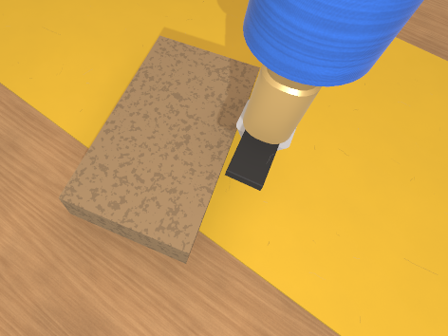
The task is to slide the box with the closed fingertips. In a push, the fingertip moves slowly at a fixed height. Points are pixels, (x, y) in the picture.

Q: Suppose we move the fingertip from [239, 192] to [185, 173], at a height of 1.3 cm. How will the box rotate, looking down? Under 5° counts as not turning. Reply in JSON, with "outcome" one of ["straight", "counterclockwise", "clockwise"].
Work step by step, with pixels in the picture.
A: In the picture, it goes mostly left.
The center of mass is at [171, 135].
The push's line passes below the center of mass.
Pushing left, below the center of mass, turns it clockwise.
Answer: {"outcome": "clockwise"}
